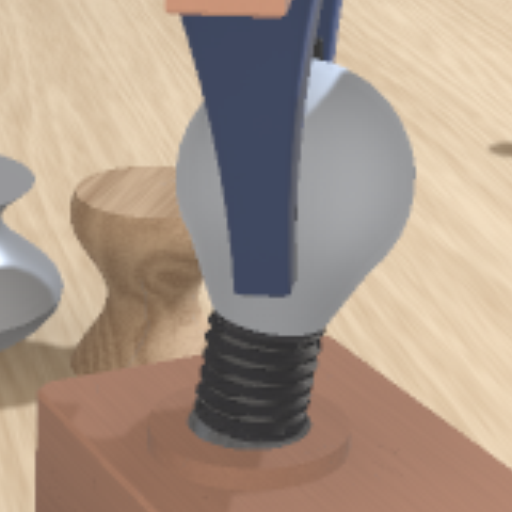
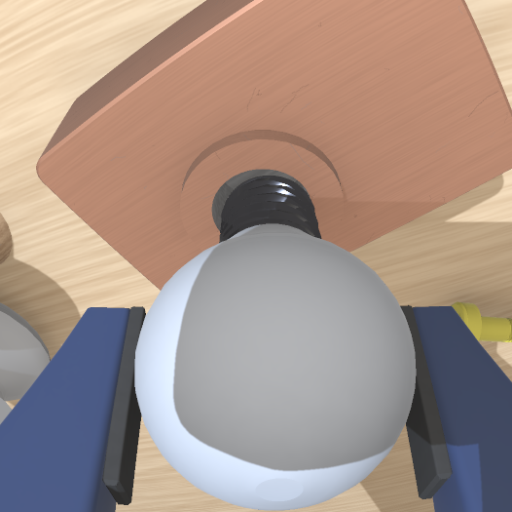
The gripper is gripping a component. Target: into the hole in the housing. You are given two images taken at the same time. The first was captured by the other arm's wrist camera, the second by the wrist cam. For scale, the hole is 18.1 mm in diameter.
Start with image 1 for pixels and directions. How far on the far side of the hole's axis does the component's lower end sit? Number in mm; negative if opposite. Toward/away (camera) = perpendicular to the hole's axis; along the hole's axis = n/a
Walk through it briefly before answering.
Image 1: leading end at (248,417), hole at (249,421)
Image 2: leading end at (268,215), hole at (262,211)
Let g be the gap along the axis, d the offset away from image 1's camera, and s the offset to the right in image 1
s ≈ -0.1 mm
In image 1 it looks 0.6 mm out along the axis: 0.9 g + 0.43 d = 0.6
In image 2 it looks 1.1 mm across the axis (right is positive): -1.0 d - 0.06 s = 1.1
Solving: g = 1.2 mm, d = -1.1 mm
So: -1.1
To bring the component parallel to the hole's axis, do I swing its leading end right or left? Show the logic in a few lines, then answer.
Leading end at (248,417)
50 mm back along its center line: (312,91)
If it were straight, that would be at (263,85)
The difference has a component of 49.3 px right
At about 7.25 px/mm, that's 49.3 / 7.25 = 6.8 mm
Its tail end leans asin(6.8 / 50) = 8° that way, so its leading end points left
So: right
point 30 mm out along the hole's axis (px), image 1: (258,227)
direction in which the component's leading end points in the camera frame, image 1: [-0.19, 0.95, 0.25]
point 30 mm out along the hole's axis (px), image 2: (266,344)
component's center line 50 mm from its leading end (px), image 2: (278,458)
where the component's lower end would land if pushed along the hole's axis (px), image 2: (268,211)
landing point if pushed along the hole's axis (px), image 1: (248,425)
